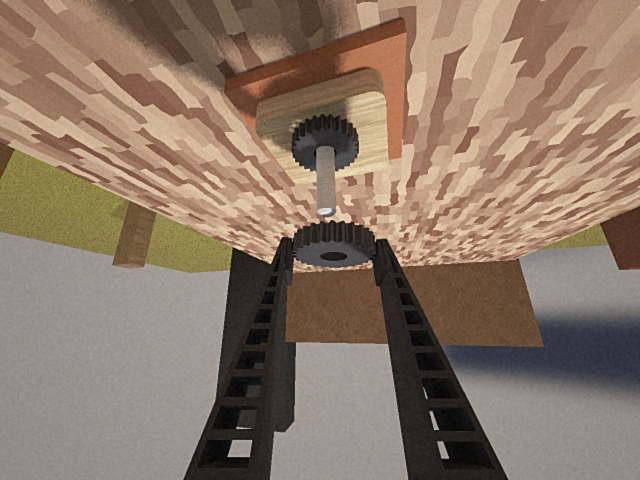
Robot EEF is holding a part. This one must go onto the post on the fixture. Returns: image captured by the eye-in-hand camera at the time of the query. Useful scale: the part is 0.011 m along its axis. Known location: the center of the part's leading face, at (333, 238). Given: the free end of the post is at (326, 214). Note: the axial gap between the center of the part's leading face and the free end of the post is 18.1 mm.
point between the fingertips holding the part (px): (333, 246)
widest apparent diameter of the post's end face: 14 px
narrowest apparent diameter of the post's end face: 6 px
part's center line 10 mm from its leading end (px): (333, 255)
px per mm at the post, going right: 1.6
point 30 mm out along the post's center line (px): (327, 261)
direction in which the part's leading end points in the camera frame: [0.02, -0.92, 0.39]
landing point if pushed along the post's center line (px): (332, 210)
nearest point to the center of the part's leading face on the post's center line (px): (327, 242)
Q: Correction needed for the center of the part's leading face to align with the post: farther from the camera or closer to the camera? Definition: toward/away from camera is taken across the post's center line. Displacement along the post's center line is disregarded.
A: farther
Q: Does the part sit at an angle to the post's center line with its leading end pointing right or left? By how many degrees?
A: 1.7° right
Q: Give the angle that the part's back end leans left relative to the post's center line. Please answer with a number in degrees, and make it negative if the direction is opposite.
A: 1.7
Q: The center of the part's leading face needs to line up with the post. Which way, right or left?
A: left
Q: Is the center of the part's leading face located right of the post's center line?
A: yes
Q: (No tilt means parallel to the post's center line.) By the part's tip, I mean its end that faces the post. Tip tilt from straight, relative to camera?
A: 4.9° away from the camera.
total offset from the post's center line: 0.0071 m
